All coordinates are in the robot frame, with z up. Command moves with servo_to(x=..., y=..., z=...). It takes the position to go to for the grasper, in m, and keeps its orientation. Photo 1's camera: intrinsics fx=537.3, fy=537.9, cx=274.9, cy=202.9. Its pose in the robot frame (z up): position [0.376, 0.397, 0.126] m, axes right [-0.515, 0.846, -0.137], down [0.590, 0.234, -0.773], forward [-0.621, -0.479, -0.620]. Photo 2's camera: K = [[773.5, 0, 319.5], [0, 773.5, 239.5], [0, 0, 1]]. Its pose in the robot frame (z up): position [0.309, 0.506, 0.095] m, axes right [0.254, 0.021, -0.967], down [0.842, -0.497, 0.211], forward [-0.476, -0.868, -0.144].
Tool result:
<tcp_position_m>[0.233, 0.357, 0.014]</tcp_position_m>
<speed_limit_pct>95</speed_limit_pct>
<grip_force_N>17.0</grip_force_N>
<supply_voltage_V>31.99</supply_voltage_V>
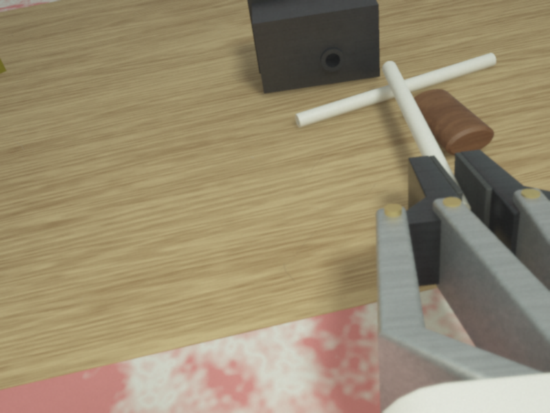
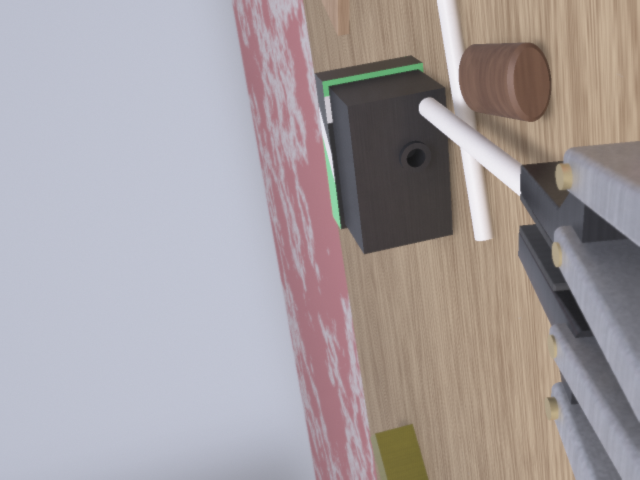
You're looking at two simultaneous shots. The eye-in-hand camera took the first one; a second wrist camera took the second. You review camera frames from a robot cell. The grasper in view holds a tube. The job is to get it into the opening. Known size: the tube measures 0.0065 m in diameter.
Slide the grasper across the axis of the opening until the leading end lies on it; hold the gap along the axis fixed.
servo_to(x=0.246, y=0.337, z=0.014)

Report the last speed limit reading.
95%

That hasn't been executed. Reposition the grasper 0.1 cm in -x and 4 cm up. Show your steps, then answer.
Now at [0.233, 0.357, 0.014]
Move by [-0.001, 0.000, 0.040]
x: 0.233 - 0.001 = 0.232
y: 0.357 + 0.000 = 0.357
z: 0.014 + 0.040 = 0.054
=> servo_to(x=0.232, y=0.357, z=0.054)
